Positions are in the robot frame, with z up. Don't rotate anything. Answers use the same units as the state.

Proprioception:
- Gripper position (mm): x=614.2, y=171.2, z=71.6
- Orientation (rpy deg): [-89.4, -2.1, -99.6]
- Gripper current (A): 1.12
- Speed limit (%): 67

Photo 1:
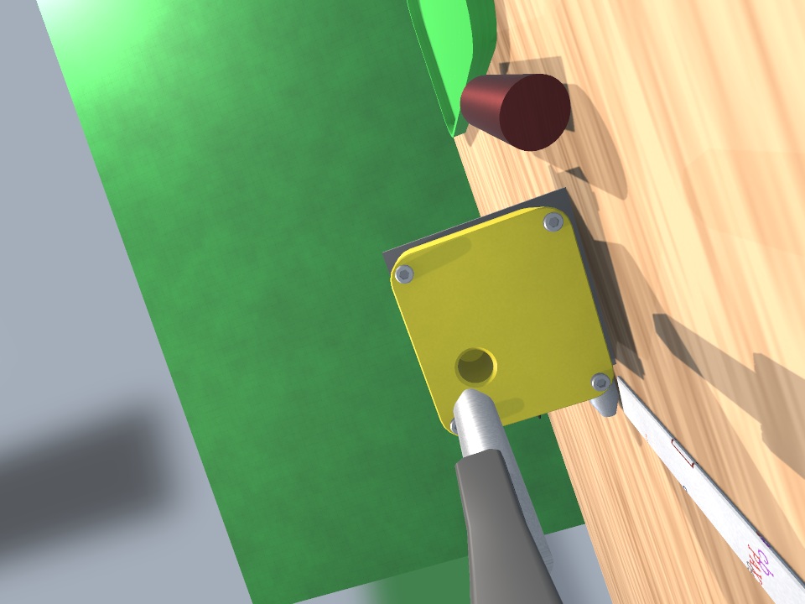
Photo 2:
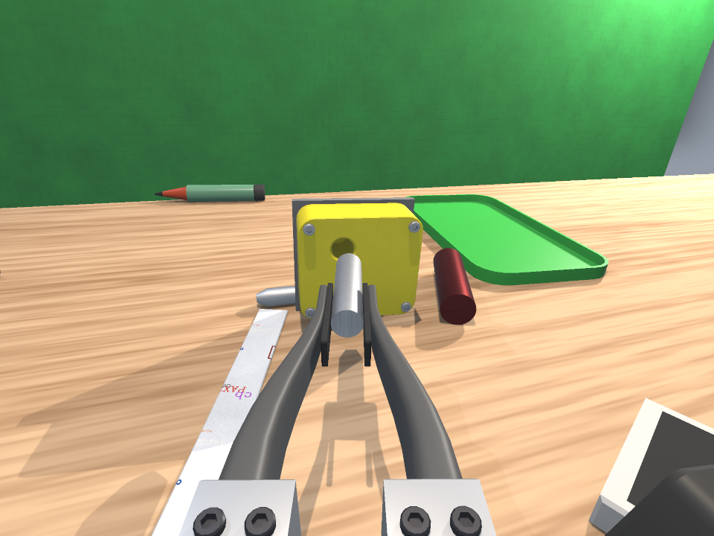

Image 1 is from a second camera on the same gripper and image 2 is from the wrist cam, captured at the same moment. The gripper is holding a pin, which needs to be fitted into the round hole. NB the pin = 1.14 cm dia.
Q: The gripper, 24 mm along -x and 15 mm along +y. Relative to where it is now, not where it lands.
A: x=-24.0, y=15.0, z=0.0
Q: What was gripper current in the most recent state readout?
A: 1.12 A
